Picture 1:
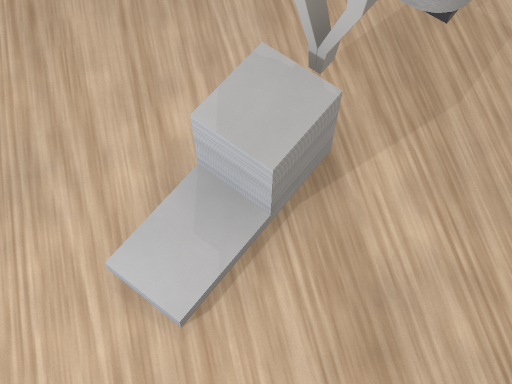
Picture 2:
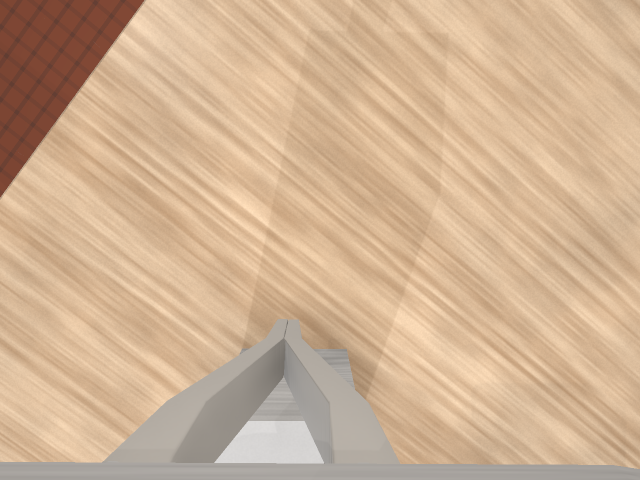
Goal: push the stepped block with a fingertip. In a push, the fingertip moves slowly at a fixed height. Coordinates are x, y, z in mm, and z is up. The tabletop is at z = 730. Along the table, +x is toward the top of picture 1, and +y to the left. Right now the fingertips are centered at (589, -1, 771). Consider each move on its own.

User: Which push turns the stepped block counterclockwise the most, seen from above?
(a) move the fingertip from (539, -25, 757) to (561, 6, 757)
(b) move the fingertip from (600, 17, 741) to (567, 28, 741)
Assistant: (a)

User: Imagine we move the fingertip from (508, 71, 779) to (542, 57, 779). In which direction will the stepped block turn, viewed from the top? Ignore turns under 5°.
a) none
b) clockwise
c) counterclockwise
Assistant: b

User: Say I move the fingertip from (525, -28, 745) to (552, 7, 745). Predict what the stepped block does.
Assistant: It slides, and turns counterclockwise by about 15° (seen from above).

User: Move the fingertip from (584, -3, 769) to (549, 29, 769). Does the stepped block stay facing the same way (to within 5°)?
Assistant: Yes.

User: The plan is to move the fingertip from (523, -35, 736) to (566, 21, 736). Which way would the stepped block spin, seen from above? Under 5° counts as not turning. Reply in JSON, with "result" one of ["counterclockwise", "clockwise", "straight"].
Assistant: {"result": "counterclockwise"}

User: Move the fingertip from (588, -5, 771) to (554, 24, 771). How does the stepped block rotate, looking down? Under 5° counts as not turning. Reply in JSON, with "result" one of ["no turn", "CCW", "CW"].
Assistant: {"result": "no turn"}
